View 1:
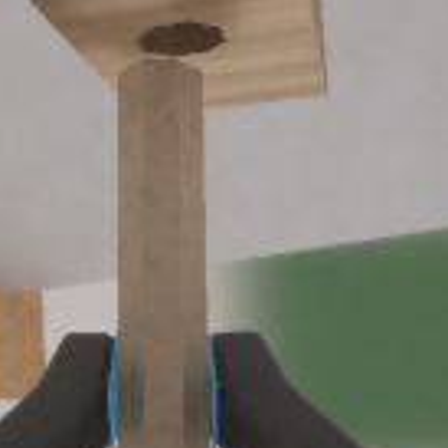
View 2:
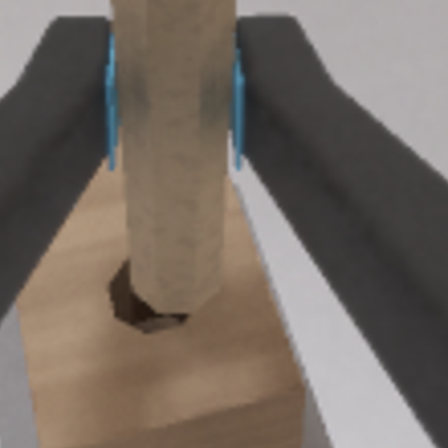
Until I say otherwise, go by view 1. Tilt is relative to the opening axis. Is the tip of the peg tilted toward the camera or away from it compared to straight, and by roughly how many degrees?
Away from the camera, 6°
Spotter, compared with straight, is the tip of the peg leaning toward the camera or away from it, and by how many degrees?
Away from the camera, 6°
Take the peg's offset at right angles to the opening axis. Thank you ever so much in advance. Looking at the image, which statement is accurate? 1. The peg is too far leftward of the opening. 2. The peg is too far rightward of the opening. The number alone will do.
1
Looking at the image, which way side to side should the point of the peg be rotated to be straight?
Left
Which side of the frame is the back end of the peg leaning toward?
Left
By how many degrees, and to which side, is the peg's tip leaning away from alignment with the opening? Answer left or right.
2 degrees, right
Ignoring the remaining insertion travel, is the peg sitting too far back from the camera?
No.
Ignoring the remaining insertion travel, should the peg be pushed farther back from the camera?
Yes.
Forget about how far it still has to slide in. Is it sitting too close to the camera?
Yes
